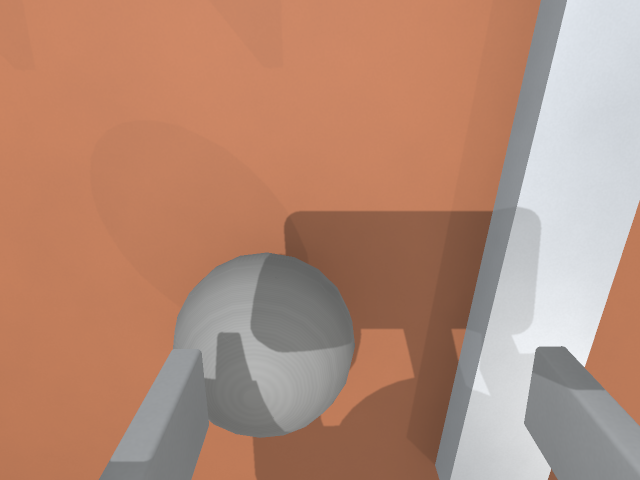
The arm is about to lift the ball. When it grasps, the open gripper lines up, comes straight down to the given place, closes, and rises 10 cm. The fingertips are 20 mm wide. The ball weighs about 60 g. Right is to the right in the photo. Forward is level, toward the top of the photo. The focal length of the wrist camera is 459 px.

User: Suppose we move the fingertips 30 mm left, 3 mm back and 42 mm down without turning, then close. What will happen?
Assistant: It's held firmly, and lifts cleanly.

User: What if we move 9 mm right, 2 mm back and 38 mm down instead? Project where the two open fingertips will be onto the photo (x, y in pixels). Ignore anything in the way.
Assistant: [268, 314] and [501, 312]

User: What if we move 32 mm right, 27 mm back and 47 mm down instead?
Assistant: [341, 367] and [549, 366]

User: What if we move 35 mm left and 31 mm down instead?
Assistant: [108, 316] and [353, 314]

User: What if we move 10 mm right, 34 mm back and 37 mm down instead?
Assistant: [276, 403] and [493, 401]

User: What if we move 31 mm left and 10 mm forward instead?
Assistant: [56, 342] and [386, 340]

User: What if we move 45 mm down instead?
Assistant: [241, 295] and [463, 293]
